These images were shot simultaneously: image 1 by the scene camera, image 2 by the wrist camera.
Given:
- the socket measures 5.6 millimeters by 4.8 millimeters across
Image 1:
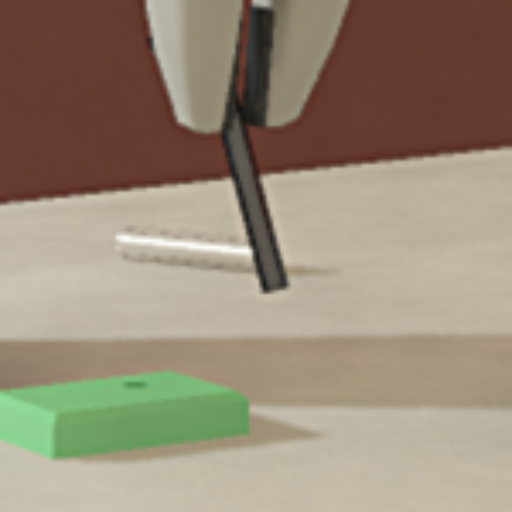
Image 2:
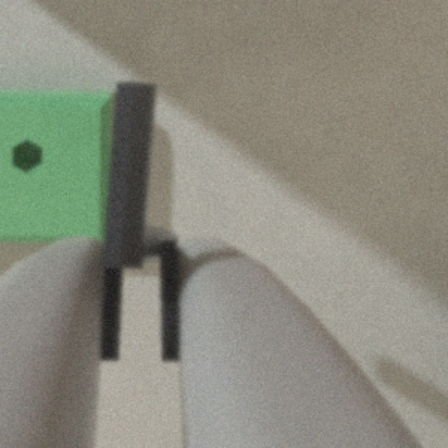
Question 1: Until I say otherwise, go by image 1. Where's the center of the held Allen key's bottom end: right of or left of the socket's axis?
right

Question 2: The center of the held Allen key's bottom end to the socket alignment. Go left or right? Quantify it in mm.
left, 23.0 mm

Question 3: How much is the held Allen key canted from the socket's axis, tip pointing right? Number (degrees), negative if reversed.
15

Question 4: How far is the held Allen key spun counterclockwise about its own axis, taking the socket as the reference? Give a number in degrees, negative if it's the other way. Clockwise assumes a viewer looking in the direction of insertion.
-3

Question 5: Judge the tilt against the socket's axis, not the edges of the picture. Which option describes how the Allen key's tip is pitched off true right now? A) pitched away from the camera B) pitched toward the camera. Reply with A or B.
B

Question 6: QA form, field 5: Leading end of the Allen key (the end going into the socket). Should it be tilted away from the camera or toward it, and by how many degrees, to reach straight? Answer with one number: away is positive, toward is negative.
12°
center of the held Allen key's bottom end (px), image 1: (276, 291)
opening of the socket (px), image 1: (137, 385)
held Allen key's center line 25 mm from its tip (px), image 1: (238, 148)
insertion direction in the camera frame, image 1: [0.04, 0.98, 0.21]
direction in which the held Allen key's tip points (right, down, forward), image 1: [0.25, 0.97, -0.04]
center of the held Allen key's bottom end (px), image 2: (164, 243)
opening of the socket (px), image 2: (27, 156)
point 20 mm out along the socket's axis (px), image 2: (11, 189)
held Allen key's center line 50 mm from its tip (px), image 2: (121, 244)
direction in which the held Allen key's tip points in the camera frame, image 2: [0.06, 0.13, 0.99]
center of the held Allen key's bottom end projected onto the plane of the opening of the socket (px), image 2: (163, 214)
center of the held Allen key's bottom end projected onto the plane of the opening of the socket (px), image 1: (275, 380)

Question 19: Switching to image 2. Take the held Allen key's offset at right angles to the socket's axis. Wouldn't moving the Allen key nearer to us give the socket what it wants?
Yes

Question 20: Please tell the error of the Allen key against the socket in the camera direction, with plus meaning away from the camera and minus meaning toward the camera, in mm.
+5.5 mm
